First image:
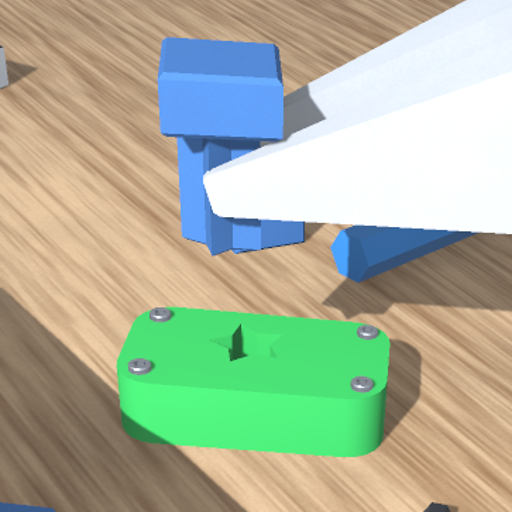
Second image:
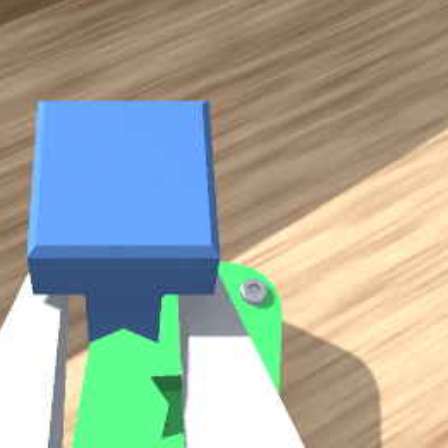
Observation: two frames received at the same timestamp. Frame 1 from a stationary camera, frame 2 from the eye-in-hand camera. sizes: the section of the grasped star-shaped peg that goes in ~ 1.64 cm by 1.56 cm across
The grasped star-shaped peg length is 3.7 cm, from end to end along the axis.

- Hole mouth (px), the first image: [247, 343]
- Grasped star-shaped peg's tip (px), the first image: [225, 240]
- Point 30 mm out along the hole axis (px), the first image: [246, 222]
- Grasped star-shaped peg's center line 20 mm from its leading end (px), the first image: [223, 146]
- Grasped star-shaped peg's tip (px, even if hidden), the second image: [123, 299]
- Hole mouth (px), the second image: [197, 400]
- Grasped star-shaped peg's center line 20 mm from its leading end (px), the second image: [123, 237]
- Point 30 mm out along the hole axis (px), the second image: [209, 332]
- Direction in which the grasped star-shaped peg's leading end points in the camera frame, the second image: [0.00, 0.64, 0.77]
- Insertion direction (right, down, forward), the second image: [0.00, 0.64, 0.77]
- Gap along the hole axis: 31.7 mm
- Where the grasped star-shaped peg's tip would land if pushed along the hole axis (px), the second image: [123, 375]
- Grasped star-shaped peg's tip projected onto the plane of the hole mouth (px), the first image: [228, 372]
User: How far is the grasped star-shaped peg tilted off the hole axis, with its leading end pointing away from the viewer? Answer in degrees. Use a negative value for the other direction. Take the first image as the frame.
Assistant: 0
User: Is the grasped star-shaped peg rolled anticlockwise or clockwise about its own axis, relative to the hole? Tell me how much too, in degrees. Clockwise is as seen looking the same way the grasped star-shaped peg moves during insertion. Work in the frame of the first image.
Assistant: Anticlockwise, 9°
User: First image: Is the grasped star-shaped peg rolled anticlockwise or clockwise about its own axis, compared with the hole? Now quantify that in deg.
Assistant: Anticlockwise, 9°
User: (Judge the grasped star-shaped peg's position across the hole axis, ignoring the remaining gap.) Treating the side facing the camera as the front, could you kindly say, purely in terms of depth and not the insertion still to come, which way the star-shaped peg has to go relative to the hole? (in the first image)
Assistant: Toward the back
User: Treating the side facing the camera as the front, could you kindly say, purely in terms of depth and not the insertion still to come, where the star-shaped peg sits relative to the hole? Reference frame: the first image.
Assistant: In front of it
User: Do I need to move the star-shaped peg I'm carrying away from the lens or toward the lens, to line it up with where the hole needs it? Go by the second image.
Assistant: I need to move it toward the lens.
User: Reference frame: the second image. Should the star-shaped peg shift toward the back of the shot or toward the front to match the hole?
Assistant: Toward the front
